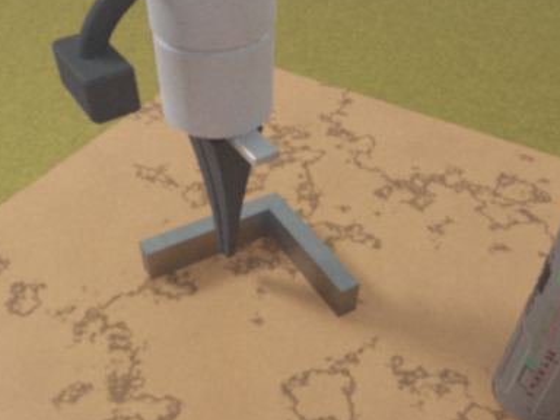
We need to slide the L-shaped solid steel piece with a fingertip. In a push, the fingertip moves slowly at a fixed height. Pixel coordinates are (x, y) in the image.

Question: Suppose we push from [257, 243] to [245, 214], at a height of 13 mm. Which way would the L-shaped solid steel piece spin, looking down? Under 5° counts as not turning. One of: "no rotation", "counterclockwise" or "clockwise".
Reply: no rotation
